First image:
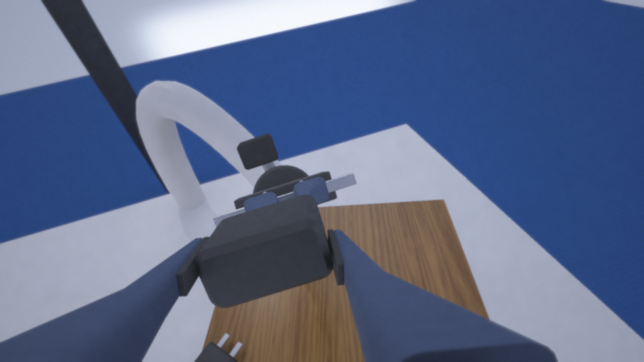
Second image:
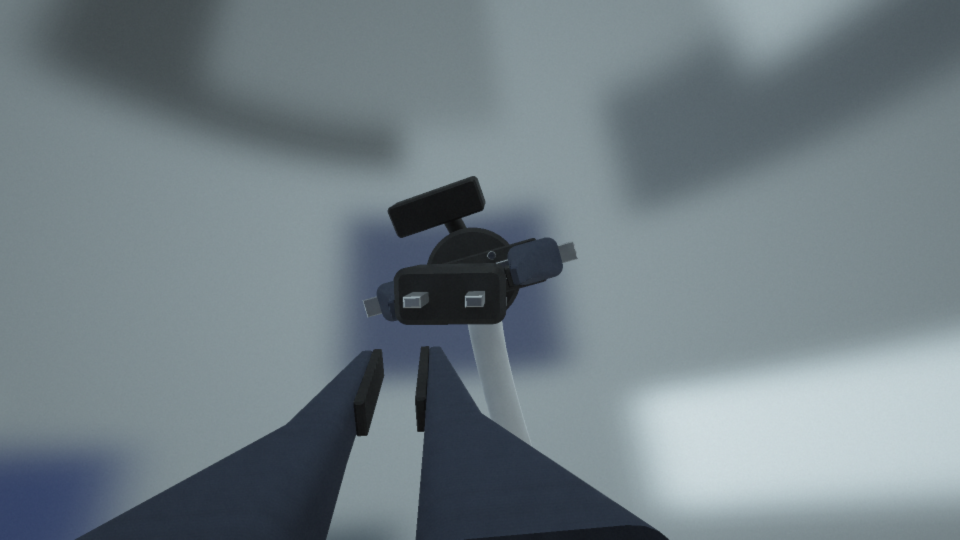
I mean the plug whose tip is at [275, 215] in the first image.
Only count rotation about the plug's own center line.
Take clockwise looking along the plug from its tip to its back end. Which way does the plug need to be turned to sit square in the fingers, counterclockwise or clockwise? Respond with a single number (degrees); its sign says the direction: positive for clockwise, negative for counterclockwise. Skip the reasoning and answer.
-15
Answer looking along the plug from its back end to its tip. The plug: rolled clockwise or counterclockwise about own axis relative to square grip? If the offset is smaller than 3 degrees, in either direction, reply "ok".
Counterclockwise
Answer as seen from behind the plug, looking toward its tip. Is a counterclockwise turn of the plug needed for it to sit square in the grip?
No
